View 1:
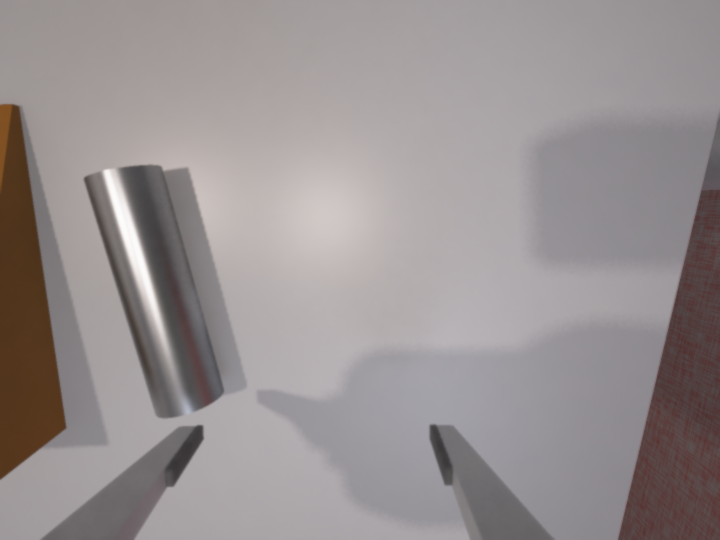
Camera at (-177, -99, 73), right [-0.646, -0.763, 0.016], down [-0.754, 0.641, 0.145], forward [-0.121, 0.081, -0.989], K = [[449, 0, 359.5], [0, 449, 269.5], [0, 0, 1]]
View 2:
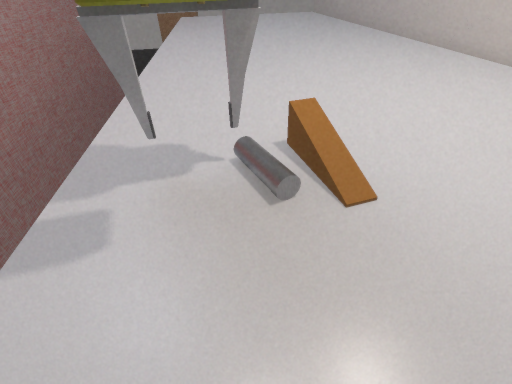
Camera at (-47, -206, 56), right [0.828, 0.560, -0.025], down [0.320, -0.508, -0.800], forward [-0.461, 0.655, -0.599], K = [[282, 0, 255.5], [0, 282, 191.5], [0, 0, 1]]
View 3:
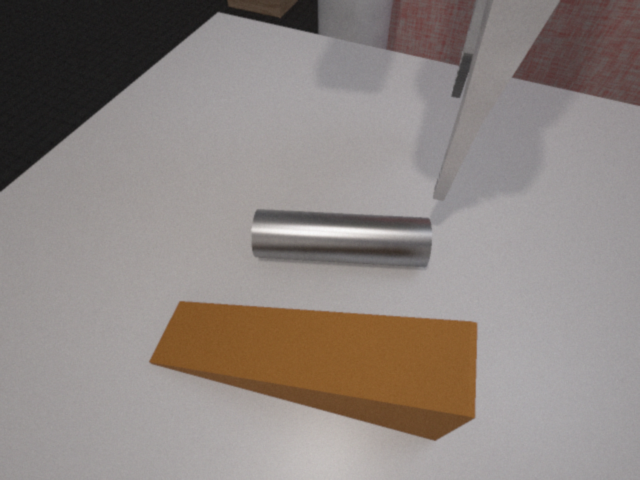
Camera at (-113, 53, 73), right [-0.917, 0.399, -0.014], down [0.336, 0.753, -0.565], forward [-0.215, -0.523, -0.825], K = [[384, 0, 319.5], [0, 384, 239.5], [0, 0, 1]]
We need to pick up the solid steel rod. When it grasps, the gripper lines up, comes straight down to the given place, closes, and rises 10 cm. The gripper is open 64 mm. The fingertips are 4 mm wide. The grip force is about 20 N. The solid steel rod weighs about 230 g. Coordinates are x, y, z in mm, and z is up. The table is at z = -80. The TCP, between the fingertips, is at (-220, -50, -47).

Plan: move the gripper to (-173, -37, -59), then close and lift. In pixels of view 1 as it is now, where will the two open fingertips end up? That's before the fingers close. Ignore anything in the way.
(79, 329) and (293, 329)

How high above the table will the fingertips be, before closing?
21 mm

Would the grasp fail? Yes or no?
Yes
